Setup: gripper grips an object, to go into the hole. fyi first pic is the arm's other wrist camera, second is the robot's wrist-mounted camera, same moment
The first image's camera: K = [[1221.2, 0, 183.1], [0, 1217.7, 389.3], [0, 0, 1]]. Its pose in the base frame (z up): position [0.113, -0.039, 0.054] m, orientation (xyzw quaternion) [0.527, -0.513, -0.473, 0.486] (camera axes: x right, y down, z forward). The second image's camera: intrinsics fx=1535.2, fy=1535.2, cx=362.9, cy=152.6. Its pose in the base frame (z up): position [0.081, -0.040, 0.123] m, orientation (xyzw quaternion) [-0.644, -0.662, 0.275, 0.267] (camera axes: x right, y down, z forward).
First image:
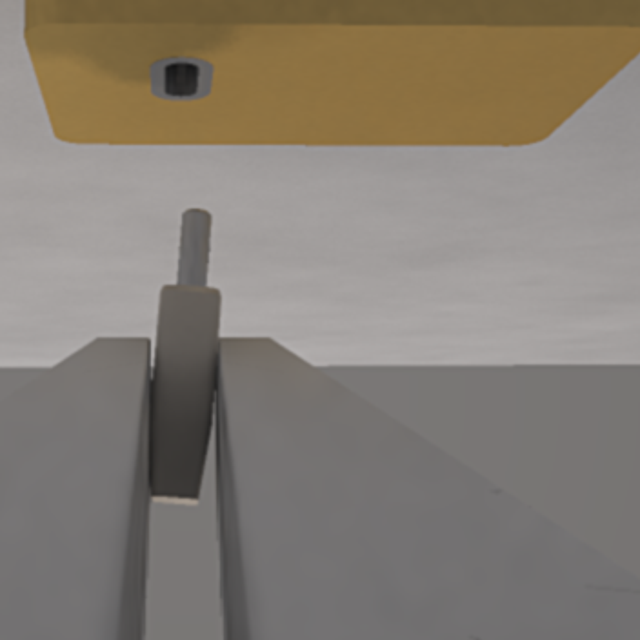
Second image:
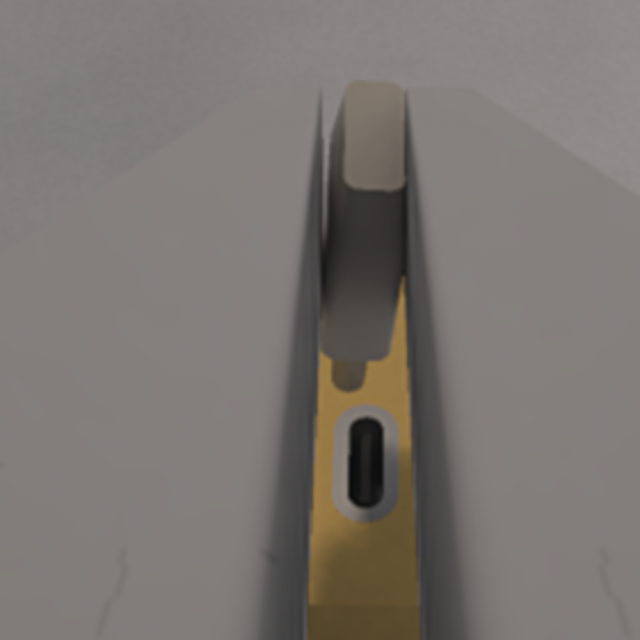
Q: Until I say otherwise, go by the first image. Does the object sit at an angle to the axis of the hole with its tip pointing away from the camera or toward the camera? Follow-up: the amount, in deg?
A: 4° away

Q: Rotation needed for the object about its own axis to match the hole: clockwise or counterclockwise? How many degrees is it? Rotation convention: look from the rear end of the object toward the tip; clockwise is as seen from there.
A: 1° clockwise

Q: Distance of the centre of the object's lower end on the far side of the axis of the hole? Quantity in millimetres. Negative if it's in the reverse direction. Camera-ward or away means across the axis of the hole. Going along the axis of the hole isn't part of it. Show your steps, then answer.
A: The first image: tip at [196, 221], hole at [181, 79]
The second image: tip at [348, 347], hole at [365, 461]
Let g be the gap along the axis, d the offset away from the first image's camera, and s the offset to the right in the first image
s ≈ 1.3 mm
In the first image it looks 11.9 mm out along the axis: 0.95 g + 0.32 d = 11.9
In the second image it looks 8.5 mm out along the axis: 0.55 g + 0.83 d - 0.01 s = 8.5
Solving: g = 11.7 mm, d = 2.5 mm
Answer: 2.5

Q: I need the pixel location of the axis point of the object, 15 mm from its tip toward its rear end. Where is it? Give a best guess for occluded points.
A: [183, 393]

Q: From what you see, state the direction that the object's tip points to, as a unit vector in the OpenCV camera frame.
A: [0.08, -0.99, 0.14]

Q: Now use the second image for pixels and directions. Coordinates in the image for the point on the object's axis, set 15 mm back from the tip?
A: [363, 223]

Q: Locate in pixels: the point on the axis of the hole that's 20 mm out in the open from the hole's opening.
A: [366, 301]

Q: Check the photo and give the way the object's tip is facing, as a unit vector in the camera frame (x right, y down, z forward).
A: [-0.08, 0.66, 0.75]

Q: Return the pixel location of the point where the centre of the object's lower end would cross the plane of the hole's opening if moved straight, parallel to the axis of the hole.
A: [349, 437]

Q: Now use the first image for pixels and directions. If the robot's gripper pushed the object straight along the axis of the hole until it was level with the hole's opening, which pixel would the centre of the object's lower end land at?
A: [196, 88]
